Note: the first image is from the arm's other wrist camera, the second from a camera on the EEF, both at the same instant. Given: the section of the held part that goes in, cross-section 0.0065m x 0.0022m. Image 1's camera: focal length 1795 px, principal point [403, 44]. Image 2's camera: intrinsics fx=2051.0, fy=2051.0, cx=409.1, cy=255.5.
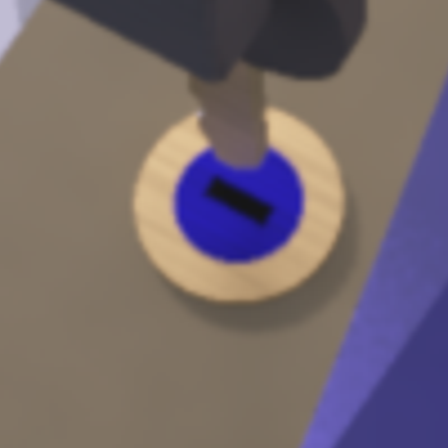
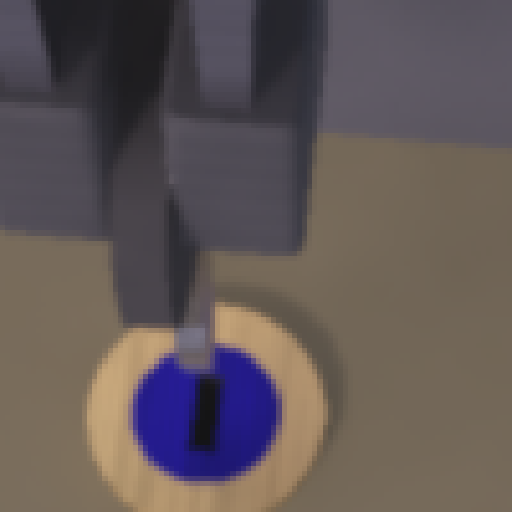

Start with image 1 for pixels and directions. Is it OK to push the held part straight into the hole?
Yes. It's lined up and straight, so guide it straight in.
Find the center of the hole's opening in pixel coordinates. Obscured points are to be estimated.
[239, 200]
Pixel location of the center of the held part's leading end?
[232, 153]
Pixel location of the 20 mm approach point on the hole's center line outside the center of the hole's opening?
[229, 120]
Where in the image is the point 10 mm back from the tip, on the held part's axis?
[226, 110]
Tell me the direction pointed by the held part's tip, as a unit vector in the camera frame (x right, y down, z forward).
[-0.04, 0.42, 0.91]
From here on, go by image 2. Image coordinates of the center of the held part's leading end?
[199, 359]
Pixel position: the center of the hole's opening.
[206, 412]
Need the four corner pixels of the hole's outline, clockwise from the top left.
[196, 373], [225, 376], [215, 452], [186, 450]
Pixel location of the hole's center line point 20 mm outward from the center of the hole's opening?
[193, 318]
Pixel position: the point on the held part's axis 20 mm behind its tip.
[185, 250]
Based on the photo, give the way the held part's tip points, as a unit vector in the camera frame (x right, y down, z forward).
[-0.05, 0.42, 0.91]
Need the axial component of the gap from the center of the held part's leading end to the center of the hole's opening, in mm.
12
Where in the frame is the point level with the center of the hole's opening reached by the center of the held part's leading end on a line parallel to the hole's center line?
[206, 413]
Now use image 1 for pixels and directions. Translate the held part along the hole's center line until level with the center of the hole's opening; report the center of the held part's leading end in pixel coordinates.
[238, 200]
